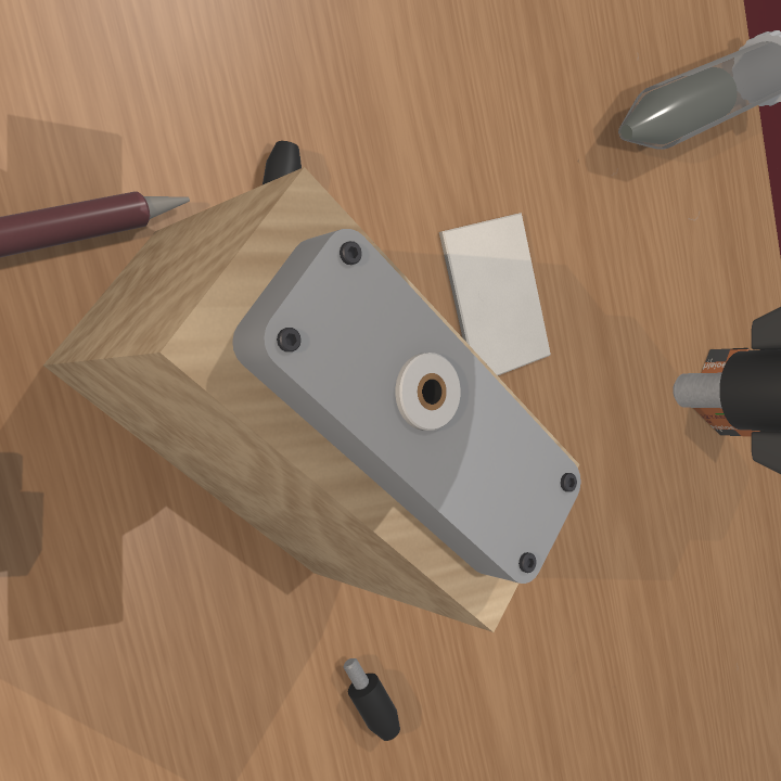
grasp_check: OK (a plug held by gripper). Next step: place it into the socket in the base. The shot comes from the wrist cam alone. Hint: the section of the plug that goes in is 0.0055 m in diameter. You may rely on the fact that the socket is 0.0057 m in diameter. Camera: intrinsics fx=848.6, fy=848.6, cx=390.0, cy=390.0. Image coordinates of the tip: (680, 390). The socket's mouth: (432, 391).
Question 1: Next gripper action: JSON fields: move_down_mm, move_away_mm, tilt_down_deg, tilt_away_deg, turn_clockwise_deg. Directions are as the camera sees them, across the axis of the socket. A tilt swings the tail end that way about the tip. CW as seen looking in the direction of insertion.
{"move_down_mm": 0.0, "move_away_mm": 0.0, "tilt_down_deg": 0, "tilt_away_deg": 0, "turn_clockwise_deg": 0}
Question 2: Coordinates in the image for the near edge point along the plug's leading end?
(672, 390)
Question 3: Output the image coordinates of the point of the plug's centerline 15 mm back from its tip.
(767, 390)
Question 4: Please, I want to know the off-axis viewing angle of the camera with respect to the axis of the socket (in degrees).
39°
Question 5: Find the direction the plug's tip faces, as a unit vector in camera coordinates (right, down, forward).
[-0.59, 0.00, 0.81]
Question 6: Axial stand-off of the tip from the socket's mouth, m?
0.0644 m
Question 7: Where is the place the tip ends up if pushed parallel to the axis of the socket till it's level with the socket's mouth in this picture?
(432, 391)
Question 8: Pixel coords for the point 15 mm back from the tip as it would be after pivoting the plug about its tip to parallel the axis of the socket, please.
(767, 390)
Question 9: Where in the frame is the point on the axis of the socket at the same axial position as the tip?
(680, 390)
